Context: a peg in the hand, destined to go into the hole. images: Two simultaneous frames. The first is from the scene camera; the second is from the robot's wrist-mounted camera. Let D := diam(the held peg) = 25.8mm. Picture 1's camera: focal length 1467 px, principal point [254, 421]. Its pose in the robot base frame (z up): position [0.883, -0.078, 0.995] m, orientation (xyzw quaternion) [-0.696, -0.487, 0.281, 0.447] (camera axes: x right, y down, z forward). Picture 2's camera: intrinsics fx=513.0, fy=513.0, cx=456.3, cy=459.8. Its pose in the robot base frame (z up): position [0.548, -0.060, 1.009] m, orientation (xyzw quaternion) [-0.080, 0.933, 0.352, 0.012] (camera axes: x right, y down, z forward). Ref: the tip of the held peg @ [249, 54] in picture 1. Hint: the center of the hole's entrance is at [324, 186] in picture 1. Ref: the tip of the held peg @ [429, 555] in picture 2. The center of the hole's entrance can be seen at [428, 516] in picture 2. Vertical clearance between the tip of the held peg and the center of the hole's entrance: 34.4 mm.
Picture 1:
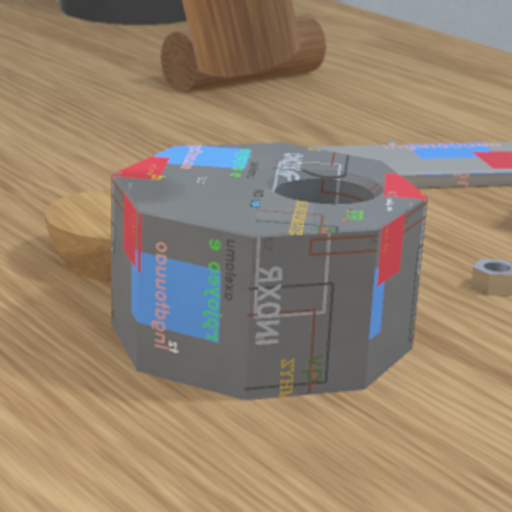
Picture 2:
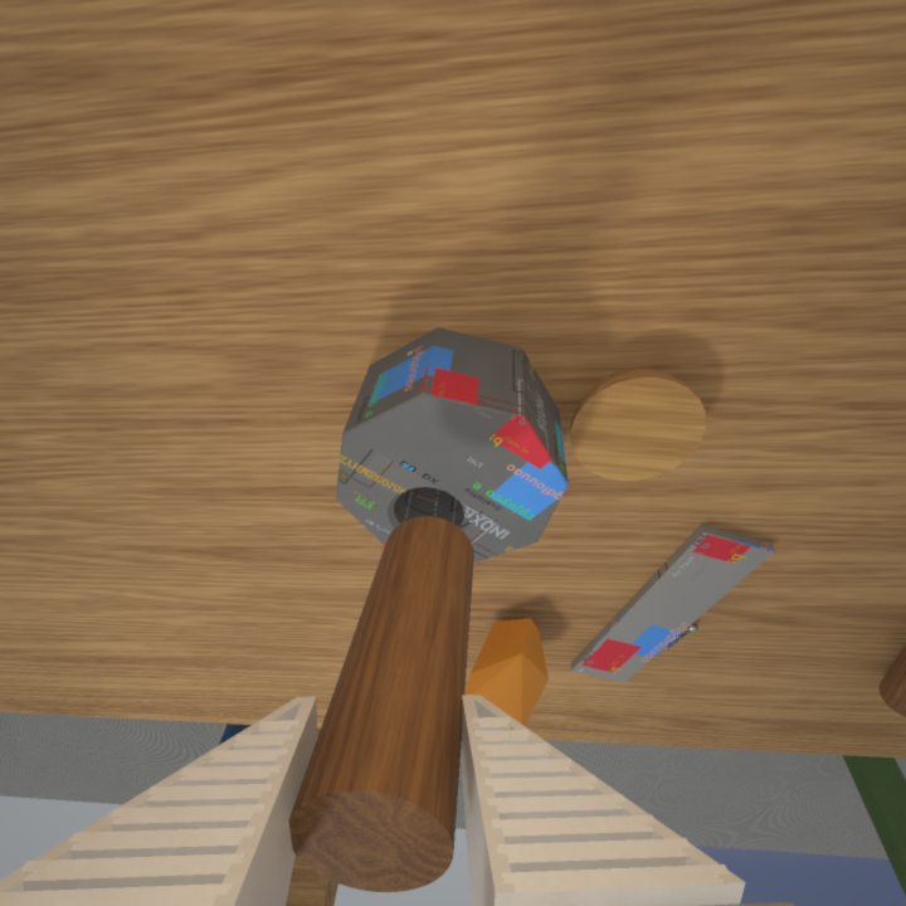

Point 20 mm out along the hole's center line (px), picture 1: [330, 110]
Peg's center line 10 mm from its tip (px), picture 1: [240, 15]
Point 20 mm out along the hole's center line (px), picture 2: [421, 560]
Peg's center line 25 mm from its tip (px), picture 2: [417, 615]
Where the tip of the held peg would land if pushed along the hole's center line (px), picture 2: [441, 474]
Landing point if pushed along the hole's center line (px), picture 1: [243, 189]
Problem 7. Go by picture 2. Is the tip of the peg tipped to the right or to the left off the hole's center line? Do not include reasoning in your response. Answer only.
Right
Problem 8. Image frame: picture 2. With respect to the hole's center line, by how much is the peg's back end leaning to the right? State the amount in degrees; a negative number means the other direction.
-2
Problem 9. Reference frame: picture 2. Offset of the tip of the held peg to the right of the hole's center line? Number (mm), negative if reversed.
2.2
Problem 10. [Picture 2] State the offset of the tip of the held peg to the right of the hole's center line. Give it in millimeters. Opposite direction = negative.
2.2
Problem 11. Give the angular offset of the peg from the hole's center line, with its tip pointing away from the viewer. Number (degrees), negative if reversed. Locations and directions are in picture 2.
16
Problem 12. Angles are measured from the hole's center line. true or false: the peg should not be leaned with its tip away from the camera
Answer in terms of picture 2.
true
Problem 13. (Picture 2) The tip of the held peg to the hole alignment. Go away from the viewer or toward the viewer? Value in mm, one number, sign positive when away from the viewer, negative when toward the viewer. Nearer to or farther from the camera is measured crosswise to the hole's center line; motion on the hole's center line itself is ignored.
22.0
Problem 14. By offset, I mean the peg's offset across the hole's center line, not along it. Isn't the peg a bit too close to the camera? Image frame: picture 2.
Yes
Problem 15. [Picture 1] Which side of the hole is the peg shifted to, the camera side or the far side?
The camera side, 6.9 mm.
